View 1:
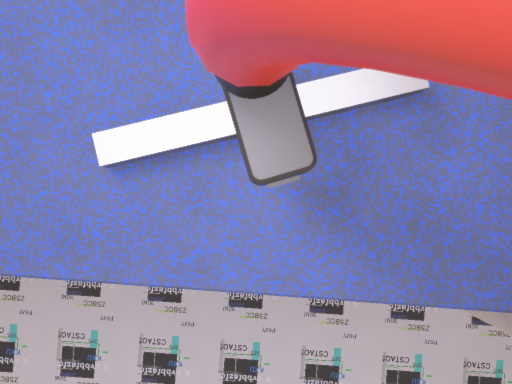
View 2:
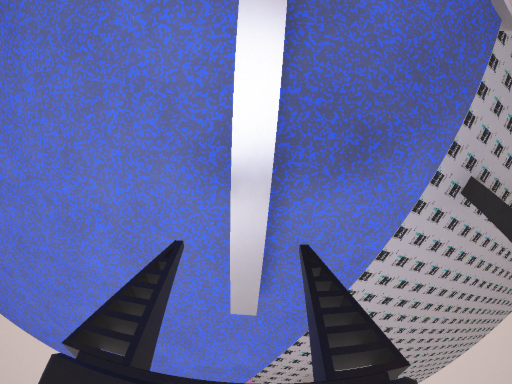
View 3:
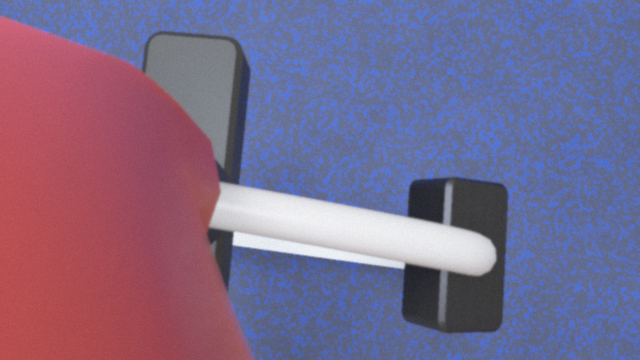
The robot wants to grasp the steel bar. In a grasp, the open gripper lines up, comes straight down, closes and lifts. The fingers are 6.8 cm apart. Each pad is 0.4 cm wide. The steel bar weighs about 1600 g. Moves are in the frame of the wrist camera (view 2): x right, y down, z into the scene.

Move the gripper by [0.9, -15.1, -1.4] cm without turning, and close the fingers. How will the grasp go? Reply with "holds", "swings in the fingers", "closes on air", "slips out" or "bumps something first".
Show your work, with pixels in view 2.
Open fingertips: [203, 5] and [309, 6]
Their height above the table: 0.7 cm
Way in: clear.
The fingers overlap it by 2.1 cm from their tips.
Width at the pads: 2.6 cm
Once gripped, the pads press on it head-on.
Weight: about 1600 g
Center of mass: [250, 193], 13.5 cm horizontally from the middle of where it's gripped
That's more twist than the pads can resist.
Answer: swings in the fingers

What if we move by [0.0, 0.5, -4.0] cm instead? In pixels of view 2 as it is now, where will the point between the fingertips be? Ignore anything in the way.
[235, 278]

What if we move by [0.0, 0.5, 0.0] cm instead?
[240, 254]
